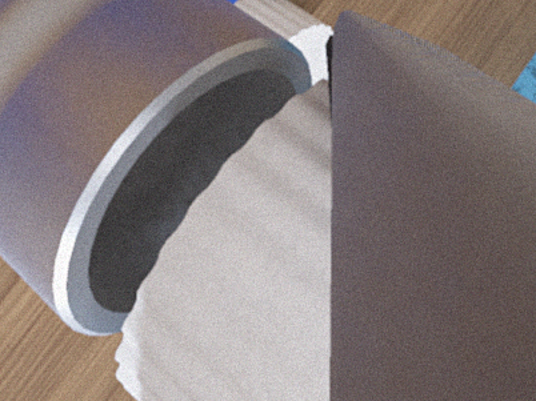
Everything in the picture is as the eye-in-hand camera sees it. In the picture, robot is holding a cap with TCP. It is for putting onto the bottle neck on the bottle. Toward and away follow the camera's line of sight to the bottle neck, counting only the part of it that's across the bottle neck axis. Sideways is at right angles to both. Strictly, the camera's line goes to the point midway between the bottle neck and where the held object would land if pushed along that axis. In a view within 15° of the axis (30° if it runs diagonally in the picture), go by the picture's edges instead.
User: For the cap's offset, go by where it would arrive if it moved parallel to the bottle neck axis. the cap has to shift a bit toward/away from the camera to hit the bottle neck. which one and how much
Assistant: toward, 7 mm
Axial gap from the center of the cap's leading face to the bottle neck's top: 6 mm
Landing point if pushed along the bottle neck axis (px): (224, 202)
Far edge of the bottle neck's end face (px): (253, 232)

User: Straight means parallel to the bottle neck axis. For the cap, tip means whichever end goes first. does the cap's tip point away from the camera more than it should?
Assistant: no
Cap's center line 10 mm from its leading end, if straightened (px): (318, 278)
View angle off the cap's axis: 74°
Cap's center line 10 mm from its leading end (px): (319, 279)
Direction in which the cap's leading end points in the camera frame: [-0.77, -0.51, 0.38]
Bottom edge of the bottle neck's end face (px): (92, 331)
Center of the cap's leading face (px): (257, 228)
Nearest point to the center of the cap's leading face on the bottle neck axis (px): (237, 220)
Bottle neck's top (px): (203, 192)
